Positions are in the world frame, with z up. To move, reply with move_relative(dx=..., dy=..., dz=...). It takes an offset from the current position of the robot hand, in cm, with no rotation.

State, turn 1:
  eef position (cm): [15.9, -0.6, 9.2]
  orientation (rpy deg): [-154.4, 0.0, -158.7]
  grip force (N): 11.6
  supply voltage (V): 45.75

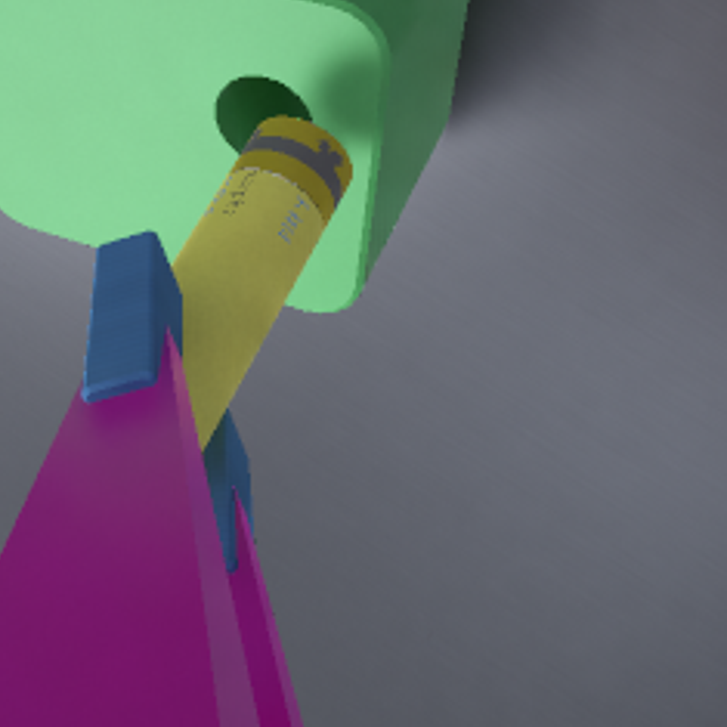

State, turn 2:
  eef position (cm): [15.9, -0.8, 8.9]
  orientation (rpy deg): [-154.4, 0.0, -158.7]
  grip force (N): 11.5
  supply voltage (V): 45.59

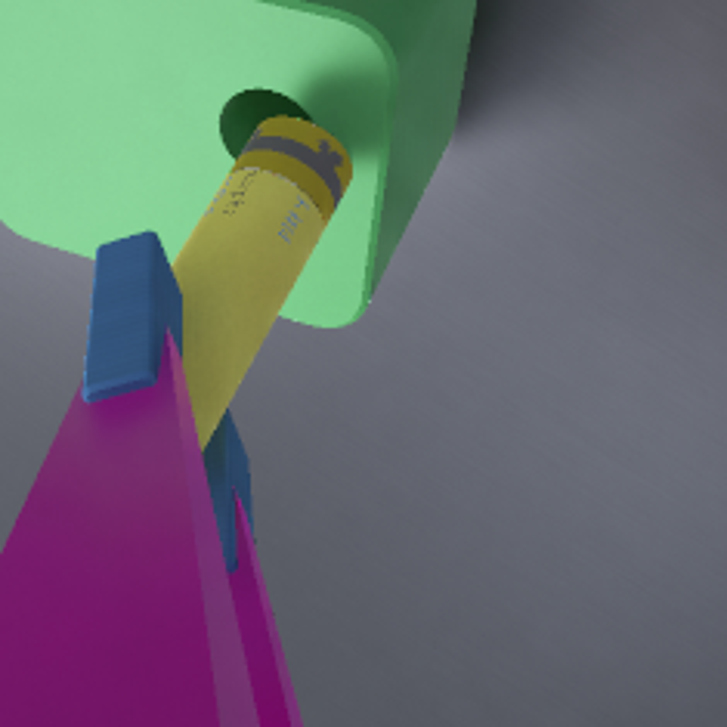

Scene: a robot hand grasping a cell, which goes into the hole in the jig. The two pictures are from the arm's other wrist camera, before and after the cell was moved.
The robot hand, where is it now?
[15.9, -0.8, 8.9]
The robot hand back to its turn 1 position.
move_relative(dx=0.0, dy=0.2, dz=0.3)
